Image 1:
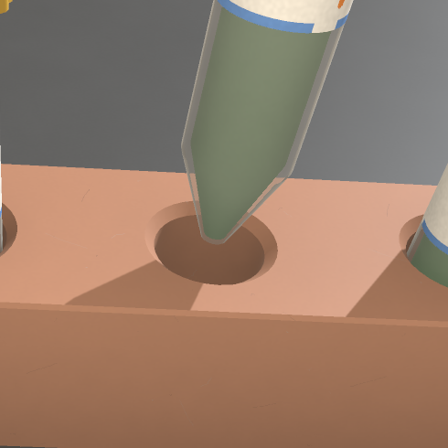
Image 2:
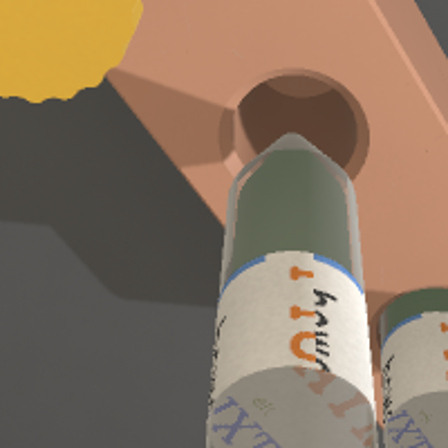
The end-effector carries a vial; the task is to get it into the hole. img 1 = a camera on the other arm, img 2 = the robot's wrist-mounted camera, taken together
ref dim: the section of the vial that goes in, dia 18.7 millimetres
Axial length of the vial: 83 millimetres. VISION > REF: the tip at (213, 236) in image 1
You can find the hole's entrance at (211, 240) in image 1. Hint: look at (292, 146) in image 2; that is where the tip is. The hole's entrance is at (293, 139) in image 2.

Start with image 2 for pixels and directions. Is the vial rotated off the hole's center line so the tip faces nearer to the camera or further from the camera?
nearer
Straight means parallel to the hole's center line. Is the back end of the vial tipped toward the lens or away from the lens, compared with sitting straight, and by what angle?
Away from the lens, 1.9°
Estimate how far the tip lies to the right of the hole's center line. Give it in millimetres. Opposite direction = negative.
0
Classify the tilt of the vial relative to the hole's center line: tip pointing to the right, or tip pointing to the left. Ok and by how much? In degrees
left, 2.7°
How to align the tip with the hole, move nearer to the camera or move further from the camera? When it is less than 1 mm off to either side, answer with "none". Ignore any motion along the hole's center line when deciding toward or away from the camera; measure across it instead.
none
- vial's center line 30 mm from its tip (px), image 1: (259, 78)
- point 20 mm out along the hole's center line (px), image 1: (232, 143)
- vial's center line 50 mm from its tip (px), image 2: (291, 357)
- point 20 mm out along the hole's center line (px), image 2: (287, 205)
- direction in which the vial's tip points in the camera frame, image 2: [0.01, -0.65, 0.76]
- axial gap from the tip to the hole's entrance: 1 mm
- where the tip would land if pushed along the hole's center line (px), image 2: (292, 142)
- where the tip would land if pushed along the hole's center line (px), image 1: (212, 241)
